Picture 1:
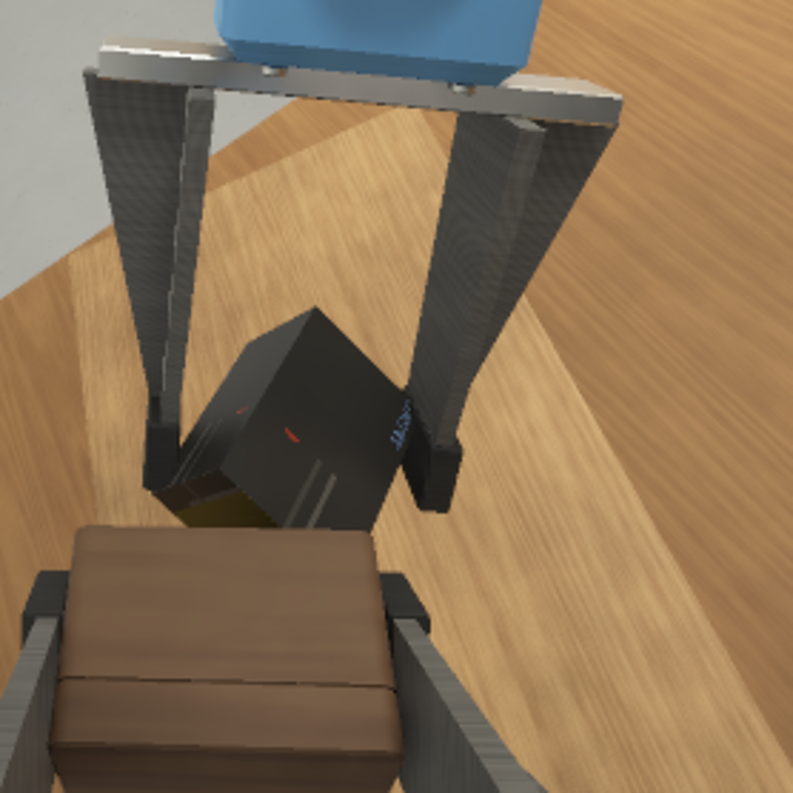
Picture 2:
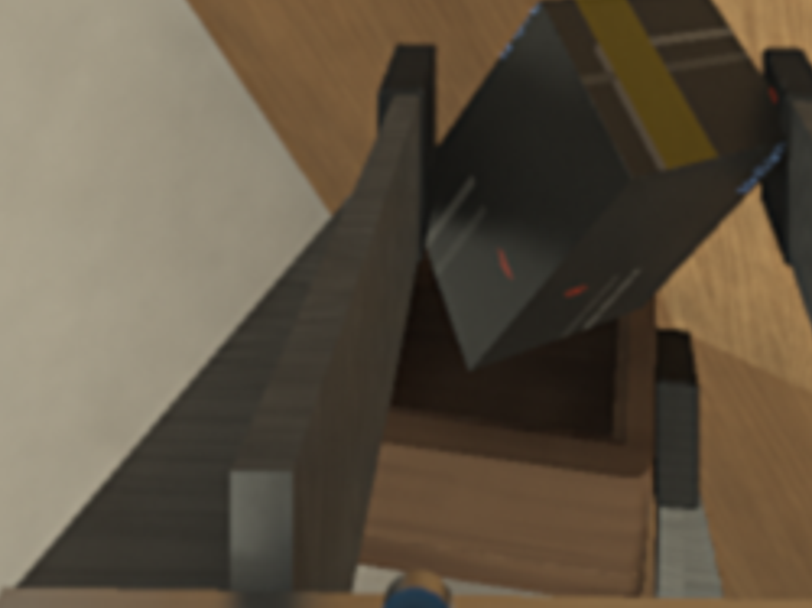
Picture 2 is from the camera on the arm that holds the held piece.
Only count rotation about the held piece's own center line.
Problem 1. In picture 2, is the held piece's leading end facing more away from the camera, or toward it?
Away

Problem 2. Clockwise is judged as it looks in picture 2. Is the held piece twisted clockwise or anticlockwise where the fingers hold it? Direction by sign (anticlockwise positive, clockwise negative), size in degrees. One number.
+29.6

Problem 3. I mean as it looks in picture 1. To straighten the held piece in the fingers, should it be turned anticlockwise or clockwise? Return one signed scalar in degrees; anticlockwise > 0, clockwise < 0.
+29.6
